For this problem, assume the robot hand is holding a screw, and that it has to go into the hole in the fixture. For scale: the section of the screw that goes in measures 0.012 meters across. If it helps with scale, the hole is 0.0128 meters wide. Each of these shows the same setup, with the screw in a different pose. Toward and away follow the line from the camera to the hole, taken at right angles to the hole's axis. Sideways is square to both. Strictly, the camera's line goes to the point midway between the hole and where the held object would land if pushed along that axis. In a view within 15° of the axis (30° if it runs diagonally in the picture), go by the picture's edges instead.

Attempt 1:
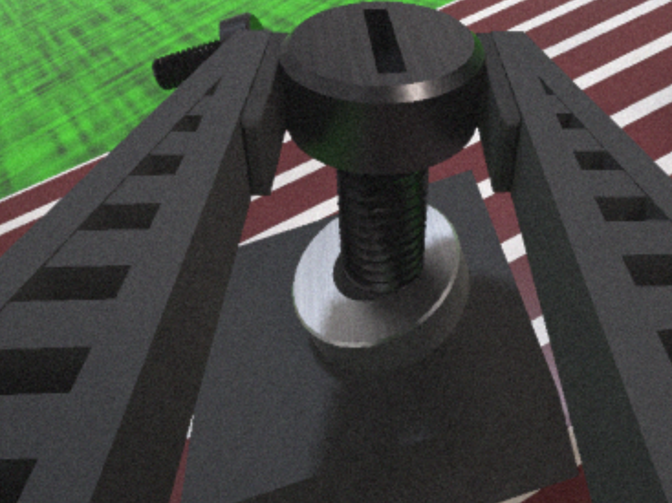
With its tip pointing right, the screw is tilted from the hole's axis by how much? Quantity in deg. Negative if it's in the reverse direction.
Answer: -17
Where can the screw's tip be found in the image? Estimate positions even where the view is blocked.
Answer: [382, 262]
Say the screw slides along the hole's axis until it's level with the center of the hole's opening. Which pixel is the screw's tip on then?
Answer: [386, 270]

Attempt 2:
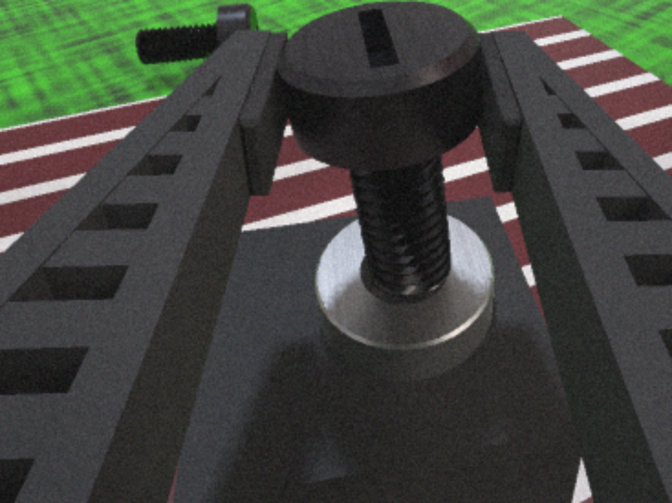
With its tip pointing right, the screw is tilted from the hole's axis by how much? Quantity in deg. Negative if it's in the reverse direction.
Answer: 4
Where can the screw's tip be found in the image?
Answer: [410, 266]
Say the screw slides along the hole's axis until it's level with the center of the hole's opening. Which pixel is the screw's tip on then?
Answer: [411, 274]

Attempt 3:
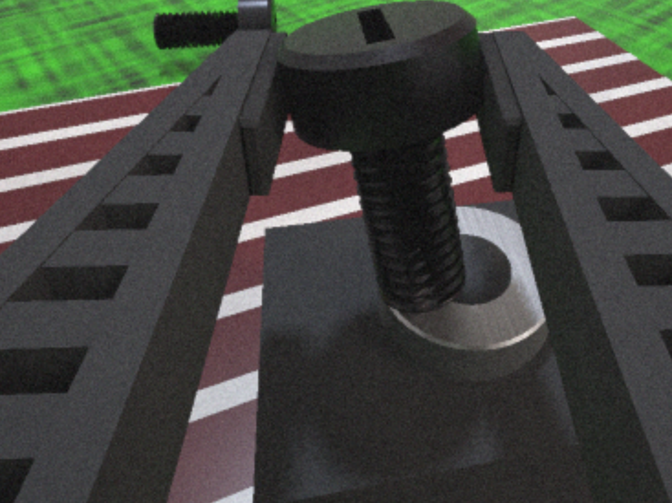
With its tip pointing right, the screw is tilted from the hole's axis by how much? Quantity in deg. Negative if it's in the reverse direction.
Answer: 12
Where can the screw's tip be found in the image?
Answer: [423, 283]
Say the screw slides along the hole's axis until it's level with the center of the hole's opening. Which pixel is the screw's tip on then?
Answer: [422, 299]
